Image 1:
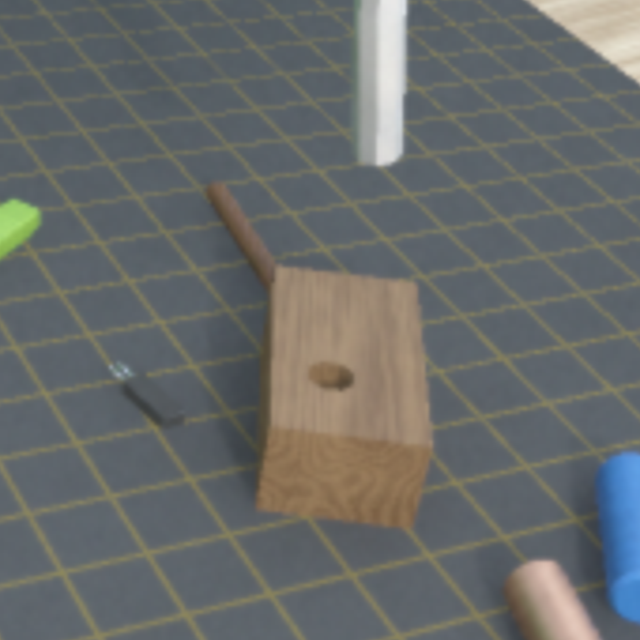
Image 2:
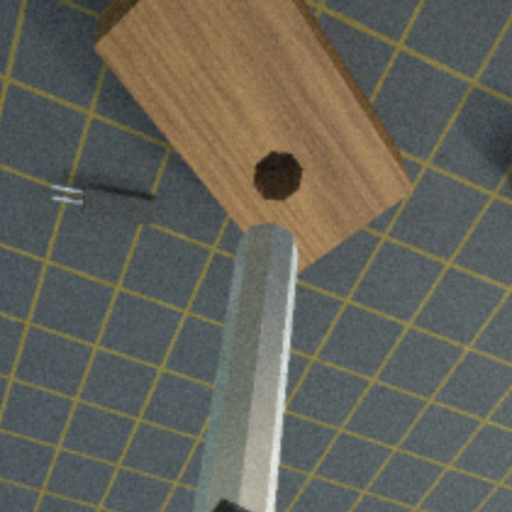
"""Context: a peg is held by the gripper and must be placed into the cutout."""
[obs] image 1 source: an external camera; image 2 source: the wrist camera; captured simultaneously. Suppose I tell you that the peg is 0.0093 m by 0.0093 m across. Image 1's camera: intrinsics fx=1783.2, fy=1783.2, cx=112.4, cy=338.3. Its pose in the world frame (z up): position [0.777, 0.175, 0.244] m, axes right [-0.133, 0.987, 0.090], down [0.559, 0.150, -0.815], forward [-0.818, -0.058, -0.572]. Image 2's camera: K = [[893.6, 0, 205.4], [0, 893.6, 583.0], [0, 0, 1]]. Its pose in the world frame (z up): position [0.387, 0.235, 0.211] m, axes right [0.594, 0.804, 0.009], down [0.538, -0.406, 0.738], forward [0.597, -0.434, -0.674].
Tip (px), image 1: [377, 155]
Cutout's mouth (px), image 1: [331, 375]
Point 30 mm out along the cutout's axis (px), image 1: [354, 258]
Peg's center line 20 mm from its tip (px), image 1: [378, 66]
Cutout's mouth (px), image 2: [277, 176]
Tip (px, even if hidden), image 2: [268, 248]
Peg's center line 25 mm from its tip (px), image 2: [255, 345]
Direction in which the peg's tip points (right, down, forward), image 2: [0.12, -0.80, 0.59]
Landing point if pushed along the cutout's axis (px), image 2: [254, 130]
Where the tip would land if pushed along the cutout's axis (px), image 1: [338, 349]

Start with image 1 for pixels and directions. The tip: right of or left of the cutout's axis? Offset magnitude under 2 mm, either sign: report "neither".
neither

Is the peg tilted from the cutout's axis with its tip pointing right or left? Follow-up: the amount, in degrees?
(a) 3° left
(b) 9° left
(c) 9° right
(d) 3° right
c

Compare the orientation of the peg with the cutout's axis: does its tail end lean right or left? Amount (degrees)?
9° left

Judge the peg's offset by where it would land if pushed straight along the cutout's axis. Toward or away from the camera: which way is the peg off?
Away from the camera
